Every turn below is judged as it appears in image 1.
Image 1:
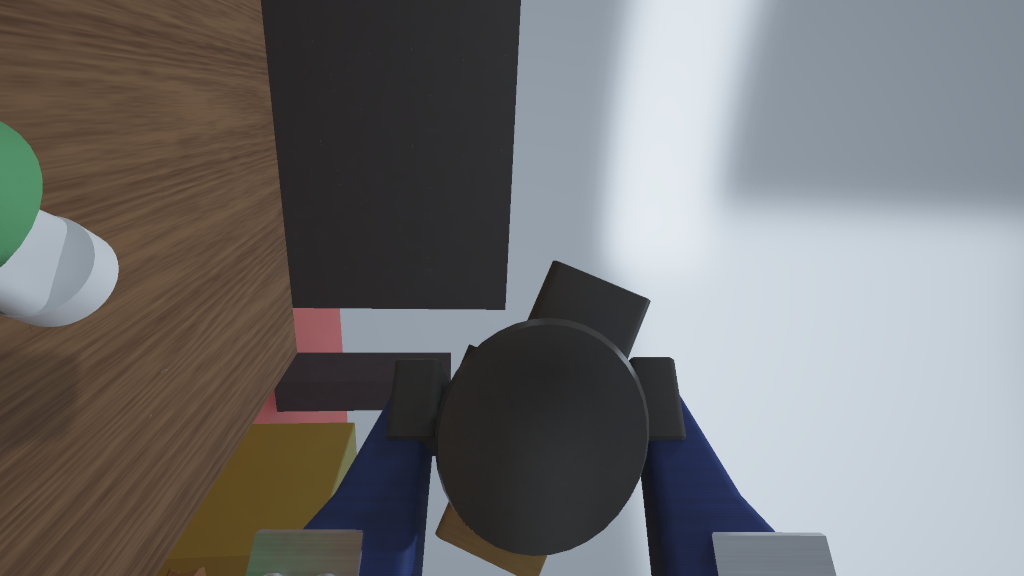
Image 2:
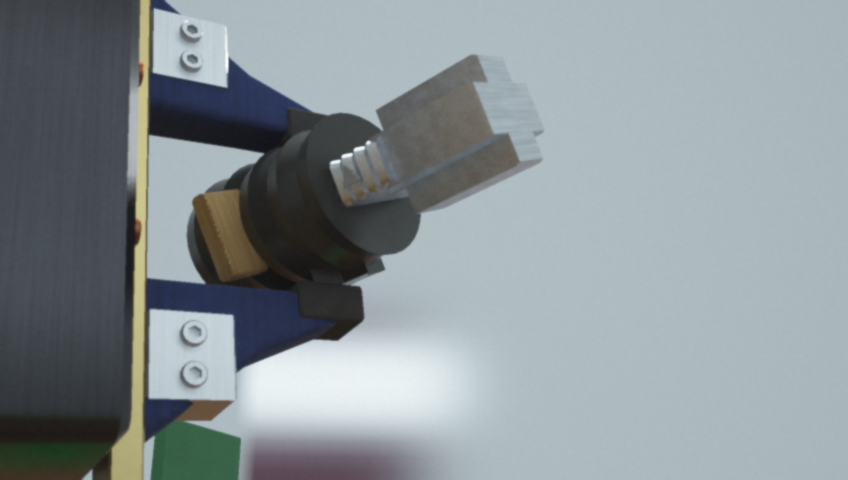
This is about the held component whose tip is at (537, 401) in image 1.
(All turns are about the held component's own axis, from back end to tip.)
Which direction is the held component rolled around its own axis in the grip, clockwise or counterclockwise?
Clockwise
